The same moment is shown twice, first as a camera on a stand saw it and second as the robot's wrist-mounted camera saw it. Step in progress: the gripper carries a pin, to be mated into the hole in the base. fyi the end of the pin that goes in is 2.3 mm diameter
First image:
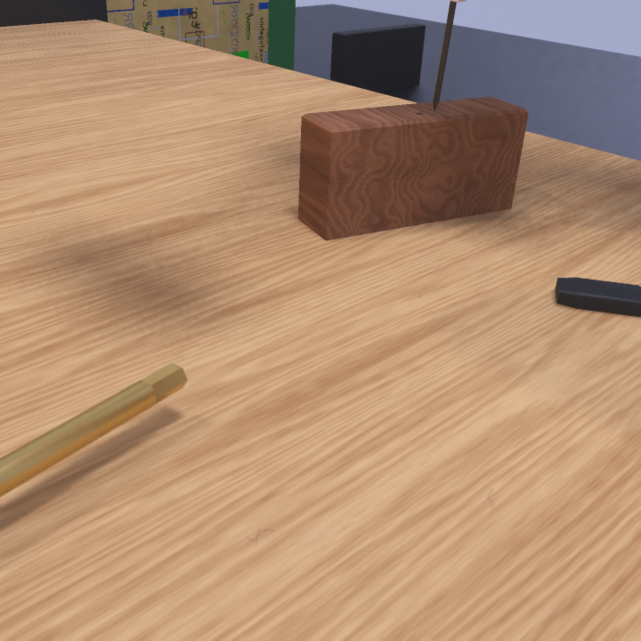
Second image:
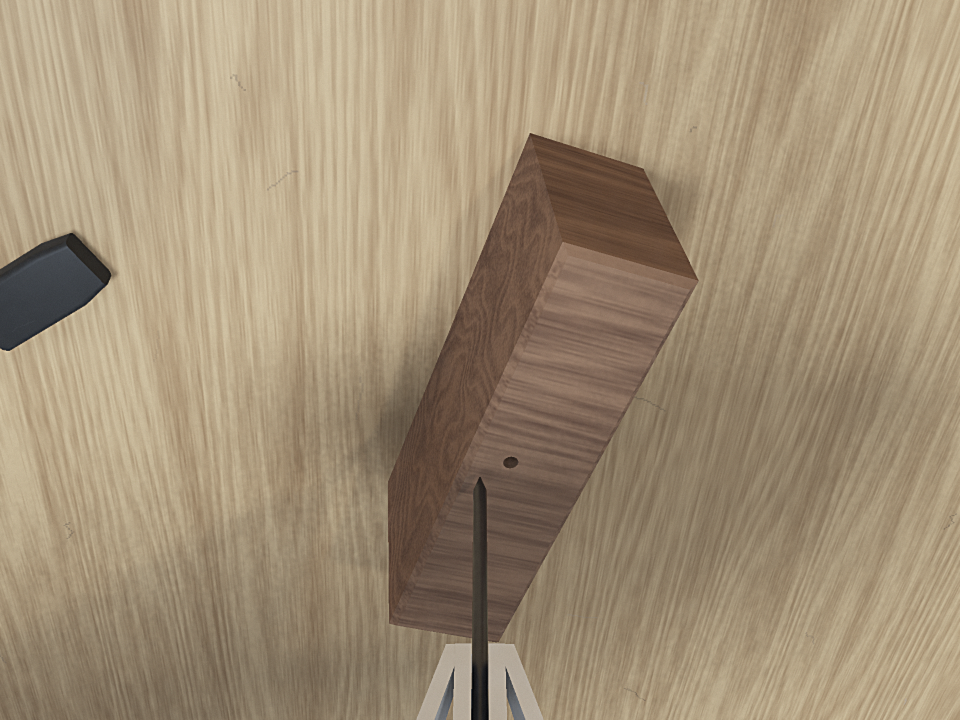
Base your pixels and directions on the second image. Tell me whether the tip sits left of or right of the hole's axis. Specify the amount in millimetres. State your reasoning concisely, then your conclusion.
Tip at [479, 477], hole at [510, 462]
Gap along the axis ≈ 1.9 mm
Pushed straight in, it lands at [479, 469]
Its miss has a component of 32.3 px left
Scale that way ≈ 5.91 px/mm
Offset = 32.3 / 5.91 = 5.5 mm
=> left, 5.5 mm
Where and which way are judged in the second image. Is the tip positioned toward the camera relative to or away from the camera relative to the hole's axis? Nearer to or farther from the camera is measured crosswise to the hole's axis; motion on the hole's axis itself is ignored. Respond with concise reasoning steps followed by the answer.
The second image: tip at [479, 477], hole at [510, 462]
The first image: tip at [434, 110], hole at [419, 113]
Let g be the gap along the axis, d the offset away from the second image's camera, and s the offset to the right in the second image
s ≈ -5.5 mm
In the second image it looks 1.7 mm out along the axis: 0.67 g + 0.74 d + 0.02 s = 1.7
In the first image it looks 1.4 mm out along the axis: 0.97 g + 0.21 d + 0.11 s = 1.4
Solving: g = 1.9 mm, d = 0.7 mm
=> away
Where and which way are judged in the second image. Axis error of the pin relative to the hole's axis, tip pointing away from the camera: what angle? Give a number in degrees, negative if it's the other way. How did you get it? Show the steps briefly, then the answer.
If it were straight, the pin would be seen about 43° from end-on
It's seen about 41° from end-on
Its rear end leans 43 - 41 = 2° toward the camera, so its tip points away from the camera
=> +2
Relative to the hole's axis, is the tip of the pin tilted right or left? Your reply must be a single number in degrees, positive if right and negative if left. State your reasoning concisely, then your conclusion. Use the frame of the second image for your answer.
Tip at [479, 477]
30 mm back along its center line: [479, 616]
If it were straight, that would be at [496, 619]
The difference has a component of 16.1 px left
At about 6.97 px/mm, that's 16.1 / 6.97 = 2.3 mm
Its rear end leans asin(2.3 / 30) = 4° that way, so its tip points right
=> +4
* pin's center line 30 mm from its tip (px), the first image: [449, 24]
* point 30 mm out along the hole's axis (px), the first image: [429, 27]
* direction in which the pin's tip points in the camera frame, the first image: [-0.08, 0.83, 0.55]
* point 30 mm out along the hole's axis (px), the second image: [532, 600]
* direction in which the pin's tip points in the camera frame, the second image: [0.00, -0.57, 0.82]
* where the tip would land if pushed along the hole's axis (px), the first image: [433, 116]
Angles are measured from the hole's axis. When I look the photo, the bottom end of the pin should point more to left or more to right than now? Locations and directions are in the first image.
right
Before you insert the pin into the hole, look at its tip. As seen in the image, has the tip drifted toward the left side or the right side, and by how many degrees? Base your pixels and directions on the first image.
The left side, 3 degrees
